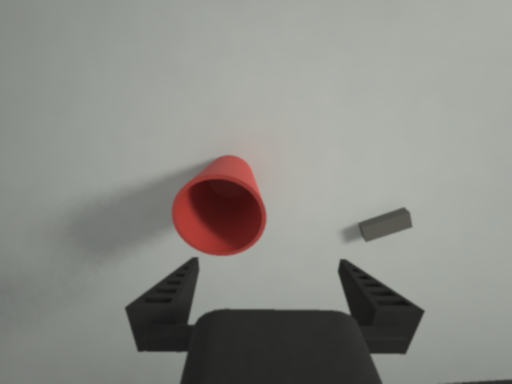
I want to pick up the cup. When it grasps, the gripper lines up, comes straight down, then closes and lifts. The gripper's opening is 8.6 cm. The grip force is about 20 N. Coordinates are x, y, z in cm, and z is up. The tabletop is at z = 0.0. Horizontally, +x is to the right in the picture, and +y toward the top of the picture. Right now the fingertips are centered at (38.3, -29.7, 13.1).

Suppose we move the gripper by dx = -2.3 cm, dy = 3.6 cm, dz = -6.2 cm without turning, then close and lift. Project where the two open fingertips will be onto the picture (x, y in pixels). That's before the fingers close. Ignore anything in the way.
(181, 173) and (291, 175)

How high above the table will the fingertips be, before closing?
6.9 cm

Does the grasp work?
No.
